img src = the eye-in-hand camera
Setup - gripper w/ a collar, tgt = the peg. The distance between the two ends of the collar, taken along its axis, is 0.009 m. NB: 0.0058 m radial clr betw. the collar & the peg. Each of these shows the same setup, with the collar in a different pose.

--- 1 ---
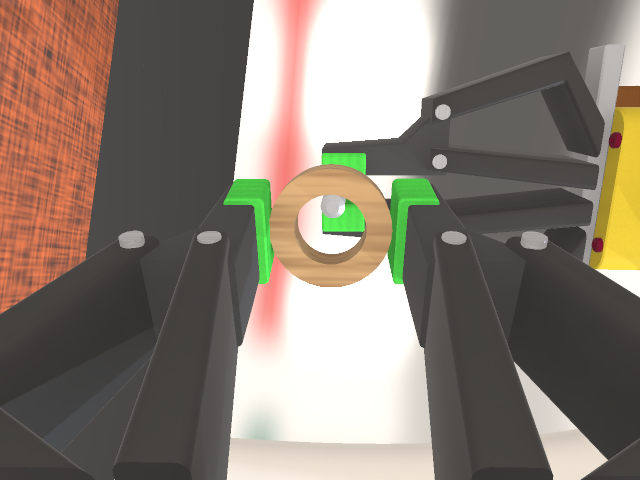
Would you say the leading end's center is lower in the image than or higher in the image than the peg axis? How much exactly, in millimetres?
lower, 2.5 mm
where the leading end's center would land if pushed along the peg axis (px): (332, 215)
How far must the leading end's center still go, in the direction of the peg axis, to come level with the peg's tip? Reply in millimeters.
Can't tell exactly when looking along the axis: probably 0 to 11 mm. A look from the side would help.

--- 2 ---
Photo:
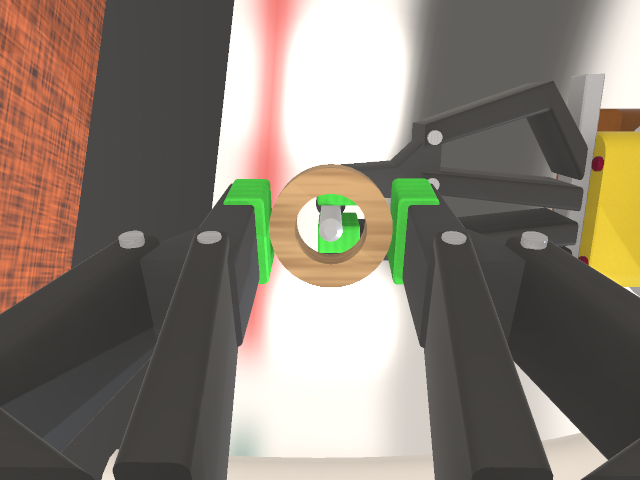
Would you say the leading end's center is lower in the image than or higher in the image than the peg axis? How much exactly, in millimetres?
higher, 4.8 mm
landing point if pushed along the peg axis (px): (330, 215)
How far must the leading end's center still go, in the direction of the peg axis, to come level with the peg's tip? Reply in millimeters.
Can't tell exactly when looking along the axis: probably 0 to 12 mm. A look from the side would help.

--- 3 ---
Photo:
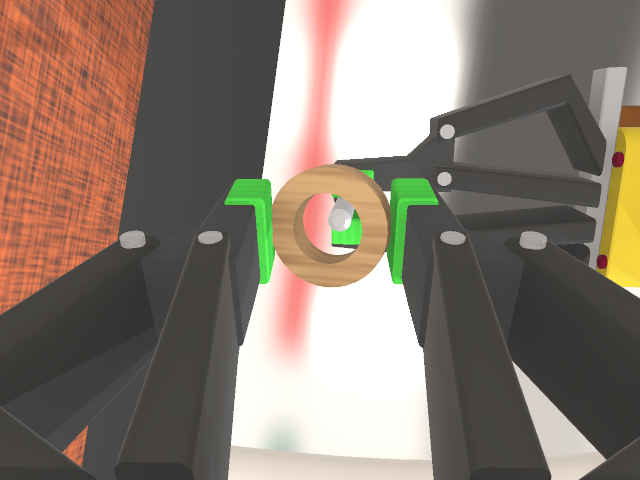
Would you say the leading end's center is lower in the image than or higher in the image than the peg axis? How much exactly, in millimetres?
higher, 2.8 mm
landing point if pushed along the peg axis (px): (339, 212)
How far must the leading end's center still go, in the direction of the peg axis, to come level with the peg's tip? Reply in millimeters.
Can't tell exactly when looking along the axis: probably 2 to 17 mm. A look from the side would help.

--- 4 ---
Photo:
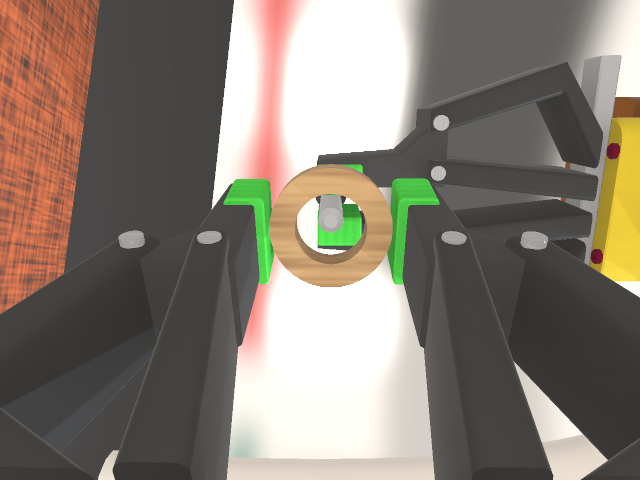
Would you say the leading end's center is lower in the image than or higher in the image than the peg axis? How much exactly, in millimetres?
0.0 mm
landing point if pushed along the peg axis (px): (330, 221)
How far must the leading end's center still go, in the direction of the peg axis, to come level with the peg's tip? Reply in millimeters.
Can't tell exactly when looking along the axis: probably 0 to 4 mm. A look from the side would help.

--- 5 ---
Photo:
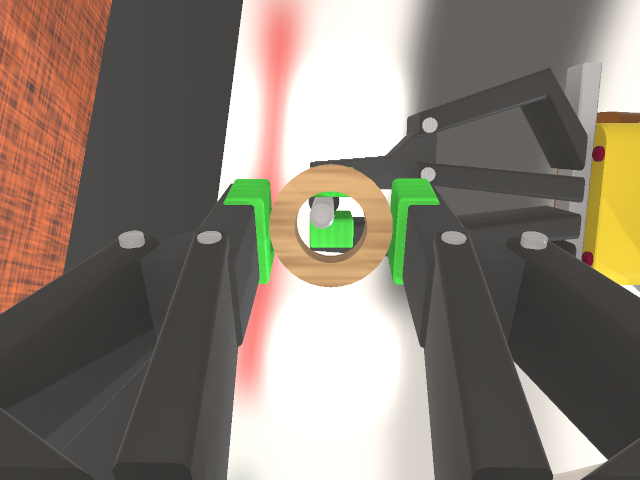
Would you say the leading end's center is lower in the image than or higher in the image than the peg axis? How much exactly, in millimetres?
lower, 1.1 mm
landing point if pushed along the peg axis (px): (330, 221)
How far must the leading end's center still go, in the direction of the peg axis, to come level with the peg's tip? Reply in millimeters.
Can't tell exactly when looking along the axis: probably 0 to 6 mm. A look from the side would help.

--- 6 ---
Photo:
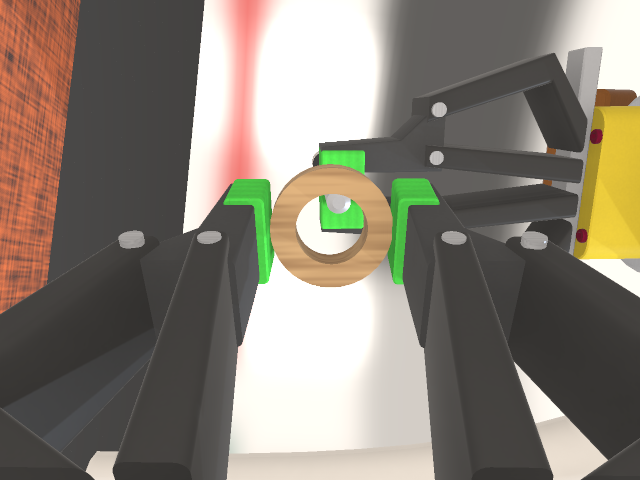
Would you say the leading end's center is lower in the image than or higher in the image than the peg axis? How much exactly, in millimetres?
lower, 3.7 mm
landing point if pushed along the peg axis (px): (328, 215)
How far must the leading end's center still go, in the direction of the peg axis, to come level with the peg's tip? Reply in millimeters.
Can't tell exactly when looking along the axis: probably 0 to 12 mm. A look from the side would help.

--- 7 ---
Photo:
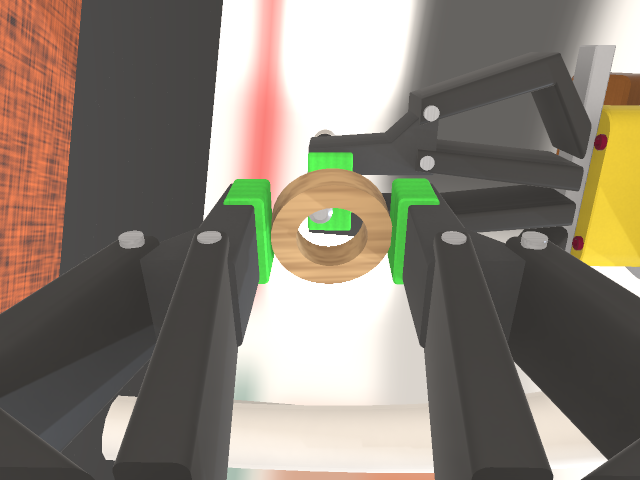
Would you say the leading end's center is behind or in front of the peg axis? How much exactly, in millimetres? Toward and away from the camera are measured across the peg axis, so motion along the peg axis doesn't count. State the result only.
in front, 0.2 mm
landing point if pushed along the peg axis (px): (329, 213)
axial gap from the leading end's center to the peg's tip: 4.9 mm
